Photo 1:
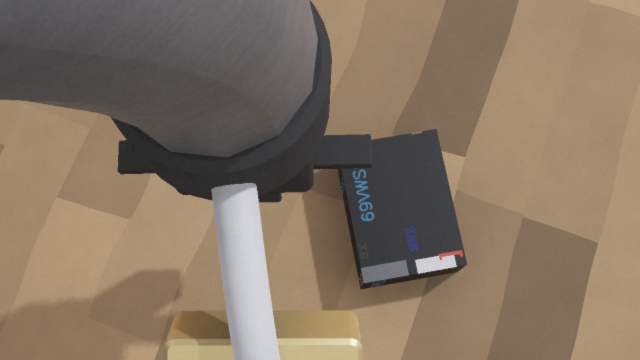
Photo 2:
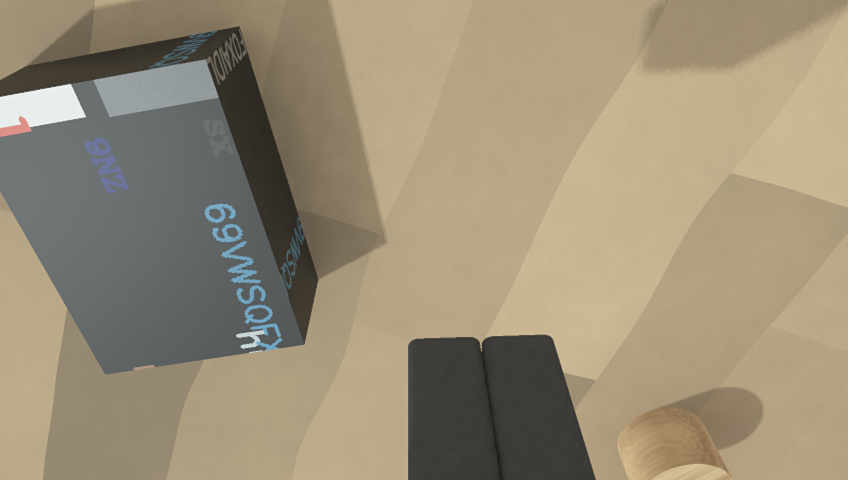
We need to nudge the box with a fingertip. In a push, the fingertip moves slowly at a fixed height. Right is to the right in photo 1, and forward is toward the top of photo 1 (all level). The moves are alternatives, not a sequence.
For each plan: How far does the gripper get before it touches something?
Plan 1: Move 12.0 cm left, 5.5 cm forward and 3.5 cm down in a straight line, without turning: All the way
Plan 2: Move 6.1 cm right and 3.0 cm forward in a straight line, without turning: All the way
